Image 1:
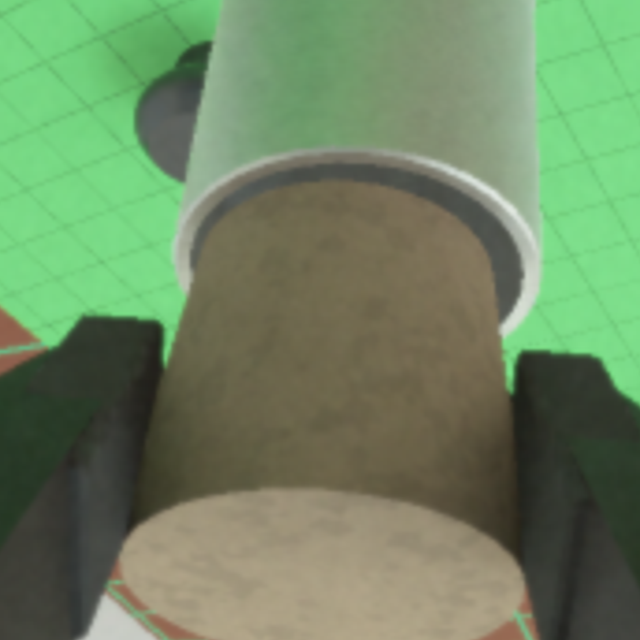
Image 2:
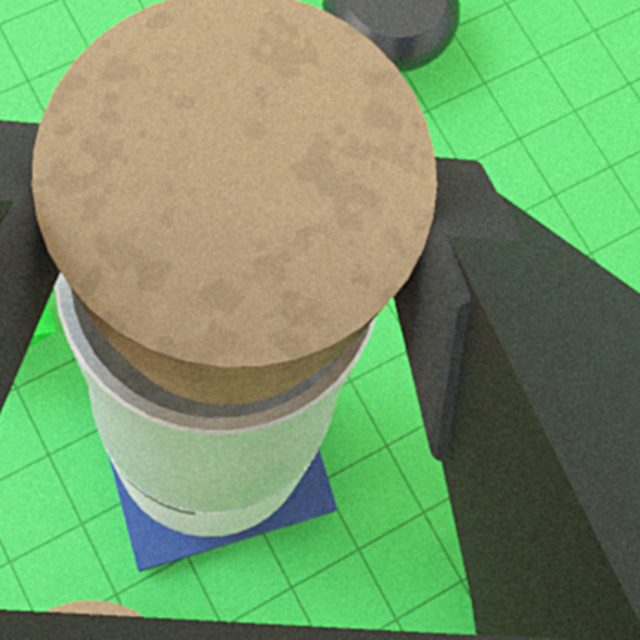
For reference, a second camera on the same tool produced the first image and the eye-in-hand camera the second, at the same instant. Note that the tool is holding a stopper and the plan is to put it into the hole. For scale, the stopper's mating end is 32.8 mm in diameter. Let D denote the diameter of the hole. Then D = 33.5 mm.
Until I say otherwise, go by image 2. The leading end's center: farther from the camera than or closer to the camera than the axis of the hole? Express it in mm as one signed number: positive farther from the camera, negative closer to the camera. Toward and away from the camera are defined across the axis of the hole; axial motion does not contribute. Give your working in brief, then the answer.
Image 2: leading end at x=229, y=275, hole at x=220, y=270
Image 1: leading end at x=345, y=279, hole at x=356, y=277
Let g be the gap along the axis, d the offset away from image 2's camera, and s the offset to the right in image 2
s ≈ 1.0 mm
In image 2 it looks -0.5 mm out along the axis: 0.28 g + 0.96 d - 0.01 s = -0.5
In image 1 it looks 0.4 mm out along the axis: 0.79 g + 0.61 d = 0.4
Solving: g = 1.2 mm, d = -0.8 mm
Final answer: -0.8
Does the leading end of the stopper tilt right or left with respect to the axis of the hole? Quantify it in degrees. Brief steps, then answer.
Leading end at x=229, y=275
30 mm back along its center line: x=236, y=181
If it were straight, that would be at x=236, y=181
The difference has a component of 0.0 px right
At about 11.3 px/mm, that's 0.0 / 11.3 = 0.0 mm
Its back end leans asin(0.0 / 30) = 0° that way
Final answer: 0°
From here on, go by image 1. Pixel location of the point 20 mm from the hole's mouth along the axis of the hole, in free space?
x=342, y=449
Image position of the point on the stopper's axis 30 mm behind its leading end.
x=323, y=553
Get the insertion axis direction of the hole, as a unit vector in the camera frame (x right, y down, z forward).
[0.03, -0.86, 0.52]
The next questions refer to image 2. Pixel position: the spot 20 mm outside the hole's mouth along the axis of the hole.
x=223, y=212
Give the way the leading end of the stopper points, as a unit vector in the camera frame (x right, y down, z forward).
[-0.10, 0.31, 0.95]
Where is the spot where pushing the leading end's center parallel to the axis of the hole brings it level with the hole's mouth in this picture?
x=229, y=278
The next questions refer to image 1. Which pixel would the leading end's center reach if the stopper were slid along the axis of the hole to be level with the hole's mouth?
x=346, y=271
